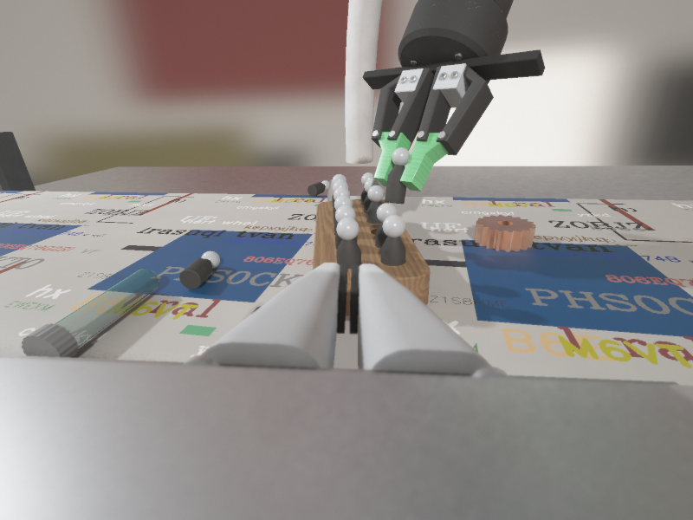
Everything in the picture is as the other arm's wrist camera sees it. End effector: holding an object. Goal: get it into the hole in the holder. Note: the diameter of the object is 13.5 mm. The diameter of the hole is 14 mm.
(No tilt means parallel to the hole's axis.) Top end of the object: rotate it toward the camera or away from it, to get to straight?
Toward

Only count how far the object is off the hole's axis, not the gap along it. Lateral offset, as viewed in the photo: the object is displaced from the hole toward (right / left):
Right

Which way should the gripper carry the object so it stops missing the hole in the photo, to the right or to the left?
It should carry it to the left.

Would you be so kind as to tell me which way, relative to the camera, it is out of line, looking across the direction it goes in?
Away from the camera

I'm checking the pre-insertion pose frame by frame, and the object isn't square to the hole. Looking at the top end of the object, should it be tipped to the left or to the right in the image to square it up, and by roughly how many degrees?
To the left, about 8°

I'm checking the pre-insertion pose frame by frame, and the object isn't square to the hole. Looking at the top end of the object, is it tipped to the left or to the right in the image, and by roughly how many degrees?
To the right, about 8°

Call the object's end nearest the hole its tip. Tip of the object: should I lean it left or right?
Right.
